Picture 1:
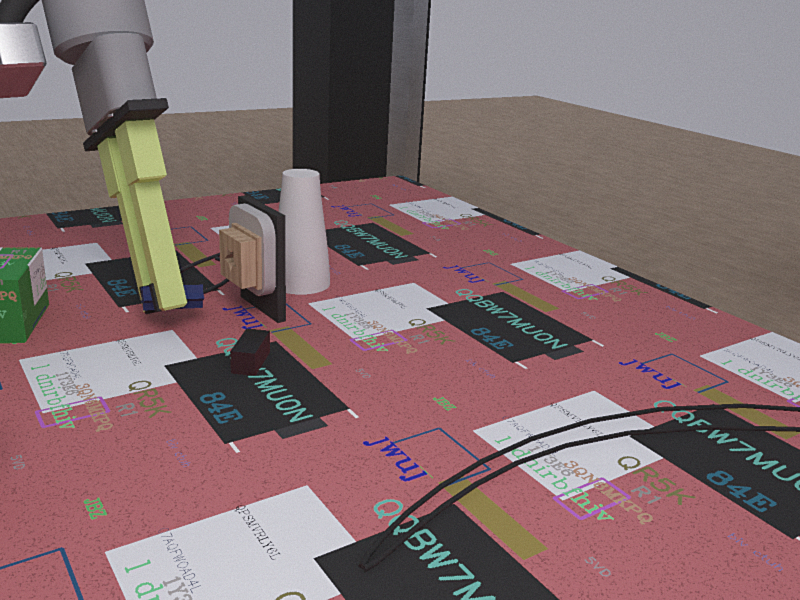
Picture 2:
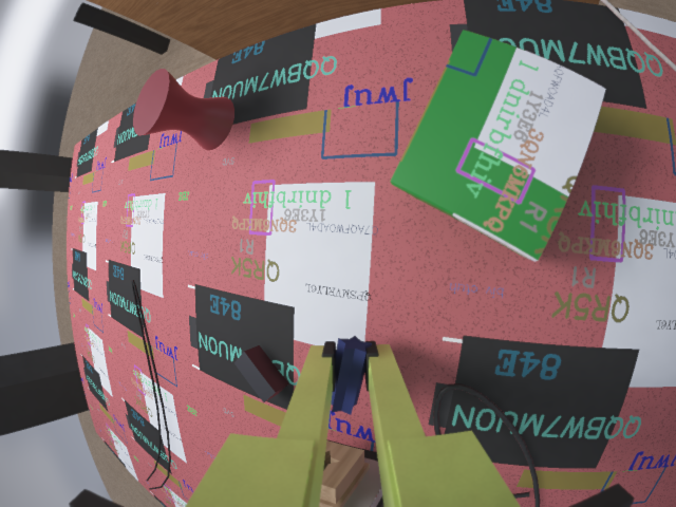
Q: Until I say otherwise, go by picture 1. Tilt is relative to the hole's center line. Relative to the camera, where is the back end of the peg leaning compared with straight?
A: Away from the camera
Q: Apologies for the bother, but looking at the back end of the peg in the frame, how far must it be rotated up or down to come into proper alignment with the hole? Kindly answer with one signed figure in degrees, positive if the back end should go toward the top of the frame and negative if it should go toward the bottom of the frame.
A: -10°
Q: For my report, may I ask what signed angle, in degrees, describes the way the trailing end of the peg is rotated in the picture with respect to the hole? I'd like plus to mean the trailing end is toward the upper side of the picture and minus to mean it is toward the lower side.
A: +10°
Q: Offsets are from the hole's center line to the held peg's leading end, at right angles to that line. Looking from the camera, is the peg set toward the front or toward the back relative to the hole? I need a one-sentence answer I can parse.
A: It is set toward the back.
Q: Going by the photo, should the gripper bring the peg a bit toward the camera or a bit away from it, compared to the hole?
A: A bit toward the camera, 8.3 mm.
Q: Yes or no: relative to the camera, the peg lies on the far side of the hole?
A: Yes
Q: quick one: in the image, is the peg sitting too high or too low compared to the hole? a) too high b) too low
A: b
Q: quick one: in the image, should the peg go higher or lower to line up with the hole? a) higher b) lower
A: a
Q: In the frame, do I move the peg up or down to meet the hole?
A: up
